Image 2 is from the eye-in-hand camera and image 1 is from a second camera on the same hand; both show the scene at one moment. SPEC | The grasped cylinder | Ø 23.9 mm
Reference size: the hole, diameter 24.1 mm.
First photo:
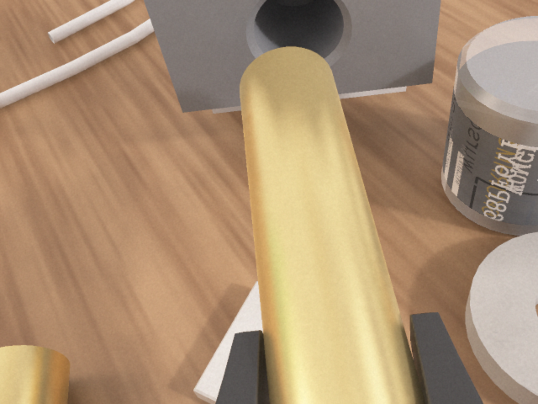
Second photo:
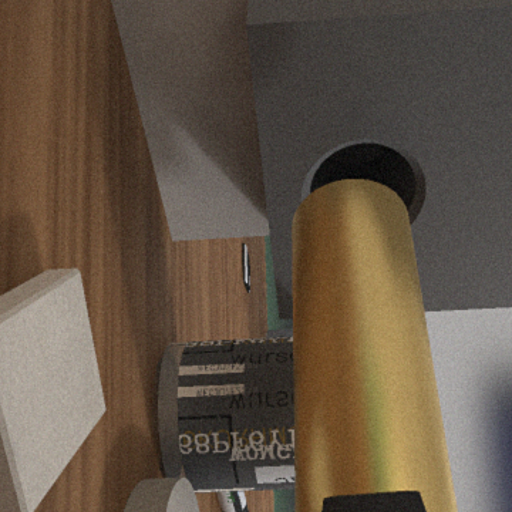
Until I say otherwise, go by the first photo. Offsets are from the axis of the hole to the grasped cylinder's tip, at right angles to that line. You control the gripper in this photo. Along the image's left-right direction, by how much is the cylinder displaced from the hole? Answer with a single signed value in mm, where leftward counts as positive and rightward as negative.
+4.0 mm
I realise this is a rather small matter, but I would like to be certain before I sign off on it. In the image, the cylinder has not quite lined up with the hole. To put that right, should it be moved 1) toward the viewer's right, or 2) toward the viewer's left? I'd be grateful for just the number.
1
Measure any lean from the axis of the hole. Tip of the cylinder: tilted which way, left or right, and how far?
5° to the left
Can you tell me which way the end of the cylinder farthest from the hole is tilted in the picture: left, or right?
Right
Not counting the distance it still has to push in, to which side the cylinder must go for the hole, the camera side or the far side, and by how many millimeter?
To the camera side, 4.3 mm.
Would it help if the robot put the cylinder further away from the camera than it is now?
No
